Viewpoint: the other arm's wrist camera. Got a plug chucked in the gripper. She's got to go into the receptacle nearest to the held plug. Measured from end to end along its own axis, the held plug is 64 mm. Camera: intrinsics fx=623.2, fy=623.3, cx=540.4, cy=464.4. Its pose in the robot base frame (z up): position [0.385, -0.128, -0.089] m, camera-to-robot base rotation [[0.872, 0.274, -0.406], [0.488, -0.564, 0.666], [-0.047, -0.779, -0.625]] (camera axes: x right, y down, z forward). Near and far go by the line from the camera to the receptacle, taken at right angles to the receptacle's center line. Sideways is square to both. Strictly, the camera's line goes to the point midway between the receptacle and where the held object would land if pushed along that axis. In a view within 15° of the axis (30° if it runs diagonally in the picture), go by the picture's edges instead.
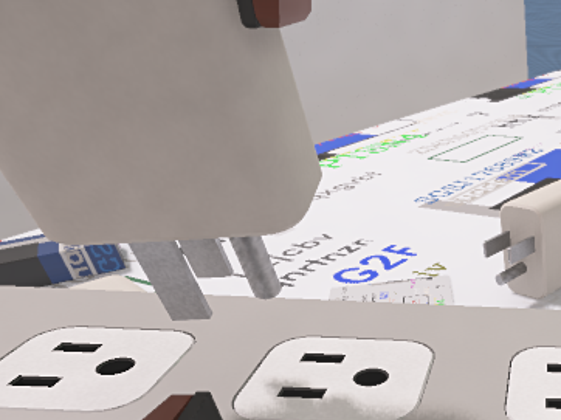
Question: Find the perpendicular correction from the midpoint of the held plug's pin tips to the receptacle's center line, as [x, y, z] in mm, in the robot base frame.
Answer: [13.8, 7.3, -1.3]
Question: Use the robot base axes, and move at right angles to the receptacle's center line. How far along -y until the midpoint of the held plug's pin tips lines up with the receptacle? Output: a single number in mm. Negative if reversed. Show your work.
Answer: Move right ≈ 14.3 mm, along [0.61, 0.79, -0.07]
Move farther from the camera ≈ -6.5 mm, along [-0.79, 0.61, 0.03]
y: 14.3 × 0.79 + -6.5 × 0.61 = 7.3 mm
=> -7.3
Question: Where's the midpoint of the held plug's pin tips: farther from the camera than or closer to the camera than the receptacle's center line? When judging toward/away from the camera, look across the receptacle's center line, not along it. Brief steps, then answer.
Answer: Leading end at (234, 295), receptacle at (340, 375)
Gap along the axis ≈ 15.4 mm
Pushed straight in, it lands at (257, 372)
Its miss has a component of 17.2 px farther from the camera
Scale that way ≈ 2.64 px/mm
Offset = 17.2 / 2.64 = 6.5 mm
=> farther
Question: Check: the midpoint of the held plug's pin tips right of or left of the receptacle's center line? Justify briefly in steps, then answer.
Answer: Leading end at (234, 295), receptacle at (340, 375)
Gap along the axis ≈ 15.4 mm
Pushed straight in, it lands at (257, 372)
Its miss has a component of 80.0 px left
Scale that way ≈ 5.6 px/mm
Offset = 80.0 / 5.6 = 14.3 mm
=> left
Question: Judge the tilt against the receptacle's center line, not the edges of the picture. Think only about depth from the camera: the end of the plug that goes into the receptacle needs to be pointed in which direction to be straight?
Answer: Toward the camera
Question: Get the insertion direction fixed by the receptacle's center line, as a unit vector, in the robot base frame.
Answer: [-0.07, -0.04, -1.00]
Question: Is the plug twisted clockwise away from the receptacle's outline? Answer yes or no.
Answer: No
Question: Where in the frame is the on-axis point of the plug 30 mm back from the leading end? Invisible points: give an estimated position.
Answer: (146, 107)
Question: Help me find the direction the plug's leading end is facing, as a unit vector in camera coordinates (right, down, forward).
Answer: [0.03, 0.65, 0.76]
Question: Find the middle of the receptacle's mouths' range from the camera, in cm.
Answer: 12.5 cm
